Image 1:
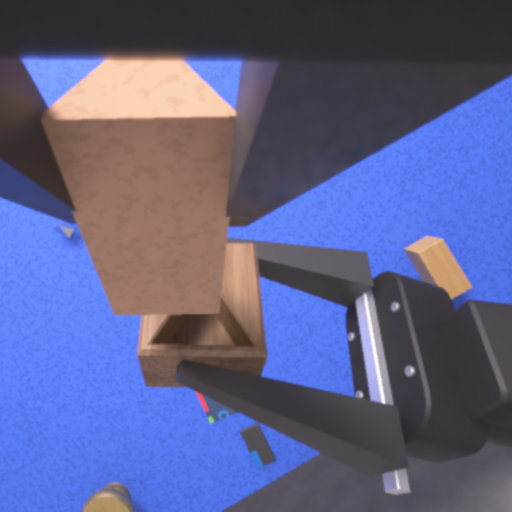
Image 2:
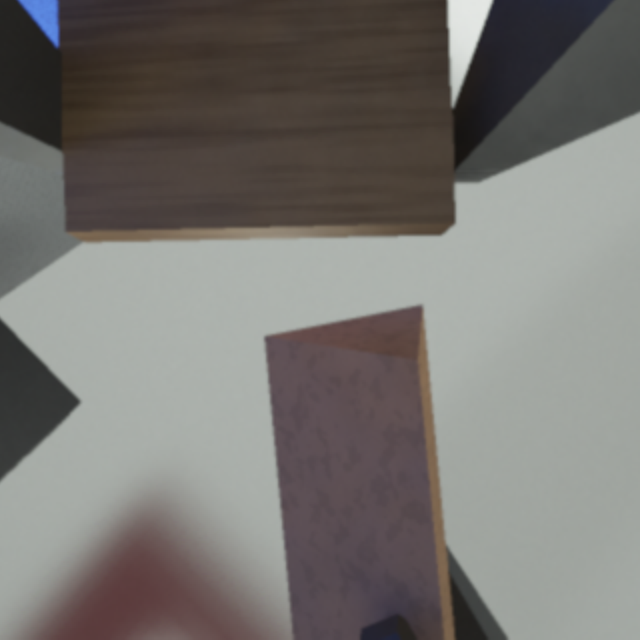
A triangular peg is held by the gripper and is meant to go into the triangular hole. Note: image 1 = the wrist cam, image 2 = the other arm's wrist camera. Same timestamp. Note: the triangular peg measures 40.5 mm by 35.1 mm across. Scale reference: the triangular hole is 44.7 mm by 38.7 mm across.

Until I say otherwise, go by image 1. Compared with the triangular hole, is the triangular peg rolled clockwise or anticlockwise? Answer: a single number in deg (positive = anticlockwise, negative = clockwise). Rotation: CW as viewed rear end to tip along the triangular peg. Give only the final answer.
2
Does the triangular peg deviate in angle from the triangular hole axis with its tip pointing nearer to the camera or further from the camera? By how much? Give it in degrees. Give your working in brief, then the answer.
If it were straight, the triangular peg would be seen about 30° from end-on
It's seen about 27° from end-on
Its rear end leans 30 - 27 = 3° nearer to the camera, so its tip points further from the camera
Final answer: 3° further
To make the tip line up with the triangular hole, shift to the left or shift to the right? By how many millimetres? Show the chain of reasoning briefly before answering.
Tip at x=167, y=287, triangular hole at x=202, y=316
Gap along the axis ≈ 25.8 mm
Pushed straight in, it lands at x=170, y=316
Its miss has a component of 32.3 px to the left
Scale that way ≈ 2.22 px/mm
Offset = 32.3 / 2.22 = 14.5 mm
Final answer: 14.5 mm right
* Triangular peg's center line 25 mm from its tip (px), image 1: x=163, y=254
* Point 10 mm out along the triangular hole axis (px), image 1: x=202, y=305
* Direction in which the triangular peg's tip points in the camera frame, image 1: [0.01, 0.60, 0.80]
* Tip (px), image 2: x=367, y=330
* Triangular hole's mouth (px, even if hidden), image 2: x=355, y=219
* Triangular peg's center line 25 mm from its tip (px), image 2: x=378, y=444
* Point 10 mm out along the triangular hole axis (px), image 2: x=357, y=271
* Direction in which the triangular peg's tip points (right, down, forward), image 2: [-0.09, -1.00, 0.00]
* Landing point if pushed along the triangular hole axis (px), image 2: x=363, y=212
